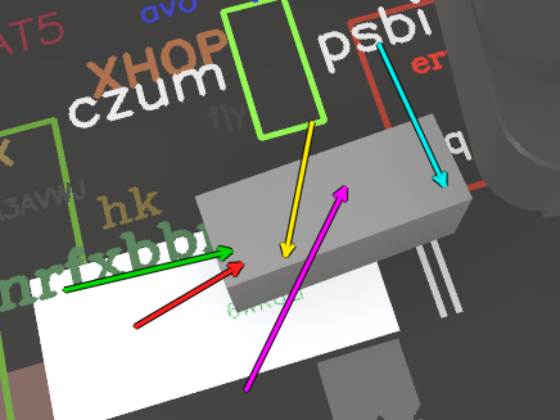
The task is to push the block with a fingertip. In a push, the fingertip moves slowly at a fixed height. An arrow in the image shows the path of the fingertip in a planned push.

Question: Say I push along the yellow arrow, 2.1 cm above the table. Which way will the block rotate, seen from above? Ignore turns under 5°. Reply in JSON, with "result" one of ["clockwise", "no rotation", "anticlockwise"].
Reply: {"result": "anticlockwise"}
